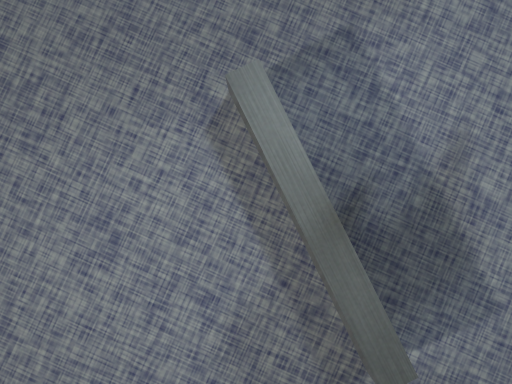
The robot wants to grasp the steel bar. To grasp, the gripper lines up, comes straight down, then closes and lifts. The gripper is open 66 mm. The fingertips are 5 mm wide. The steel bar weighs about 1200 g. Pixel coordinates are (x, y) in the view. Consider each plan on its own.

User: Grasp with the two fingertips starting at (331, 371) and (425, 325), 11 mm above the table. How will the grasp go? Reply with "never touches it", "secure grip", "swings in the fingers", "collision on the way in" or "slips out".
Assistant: swings in the fingers

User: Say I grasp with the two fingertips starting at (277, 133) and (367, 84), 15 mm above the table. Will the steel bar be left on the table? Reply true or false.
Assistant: true

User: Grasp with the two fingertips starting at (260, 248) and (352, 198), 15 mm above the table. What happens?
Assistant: It's held firmly, and lifts cleanly.

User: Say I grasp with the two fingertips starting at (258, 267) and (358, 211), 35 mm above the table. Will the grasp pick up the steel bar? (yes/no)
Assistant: no

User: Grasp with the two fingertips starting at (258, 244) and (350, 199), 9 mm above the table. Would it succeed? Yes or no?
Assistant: Yes

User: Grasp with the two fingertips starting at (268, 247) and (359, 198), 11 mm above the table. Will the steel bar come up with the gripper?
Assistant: Yes
